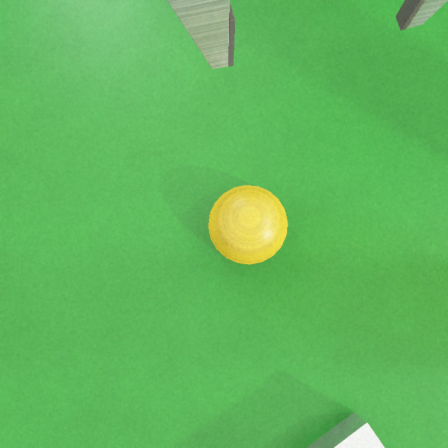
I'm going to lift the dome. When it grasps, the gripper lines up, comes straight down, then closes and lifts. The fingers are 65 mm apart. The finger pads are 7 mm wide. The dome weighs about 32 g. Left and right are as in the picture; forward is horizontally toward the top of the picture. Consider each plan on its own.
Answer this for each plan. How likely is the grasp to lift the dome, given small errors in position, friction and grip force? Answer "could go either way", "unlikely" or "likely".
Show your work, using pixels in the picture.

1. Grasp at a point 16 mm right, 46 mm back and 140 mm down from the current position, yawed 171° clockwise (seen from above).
Open fingertips: (254, 245) and (339, 211)
Their height above the table: 19 mm
Way in: a finger hits the dome at (252, 241).
Answer: unlikely

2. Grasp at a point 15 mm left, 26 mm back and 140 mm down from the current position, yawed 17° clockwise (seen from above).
Open fingertips: (207, 198) and (298, 205)
Their height above the table: 19 mm
Way in: clear.
The fingers overlap it by 9 mm from their tips.
They meet a corner or a slope.
That's too steep for friction to hold.
Answer: unlikely
